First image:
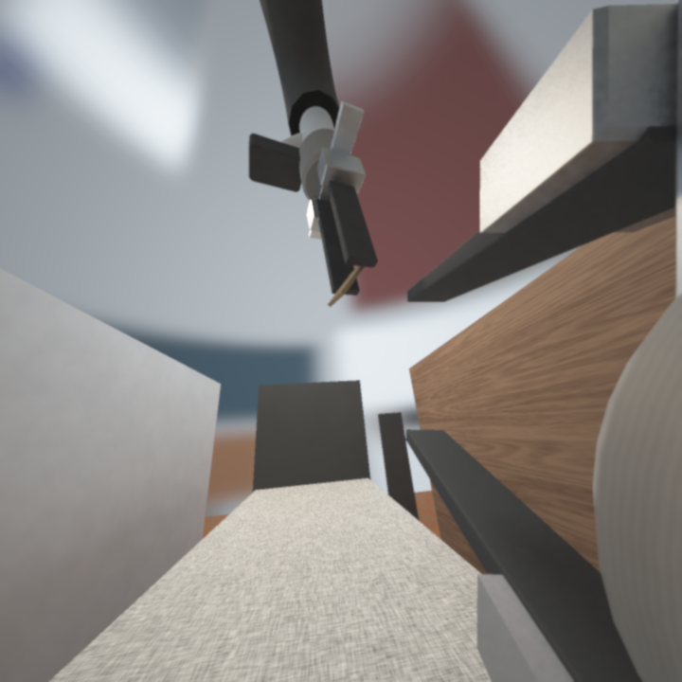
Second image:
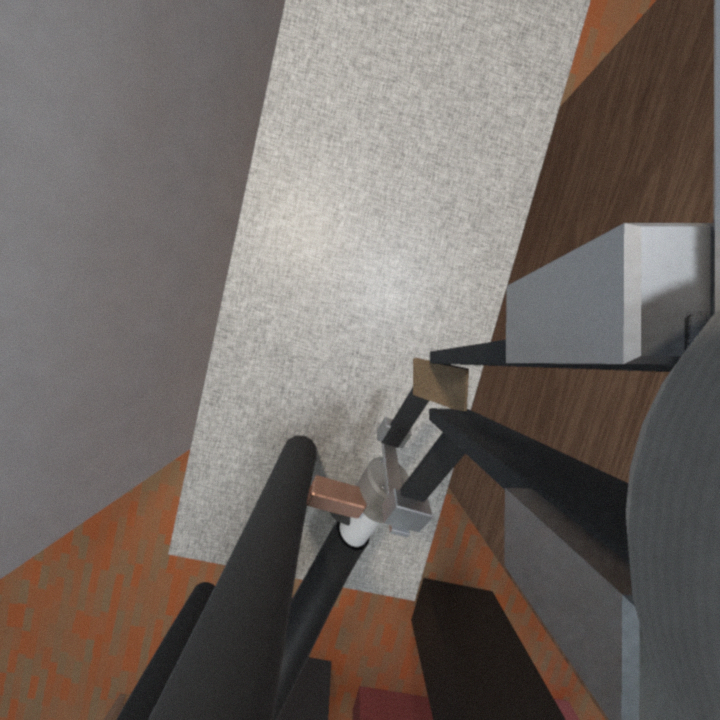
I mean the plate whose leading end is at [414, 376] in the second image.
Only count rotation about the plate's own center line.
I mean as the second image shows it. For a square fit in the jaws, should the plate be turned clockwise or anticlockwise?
Clockwise
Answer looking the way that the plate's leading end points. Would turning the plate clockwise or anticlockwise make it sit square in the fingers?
Clockwise
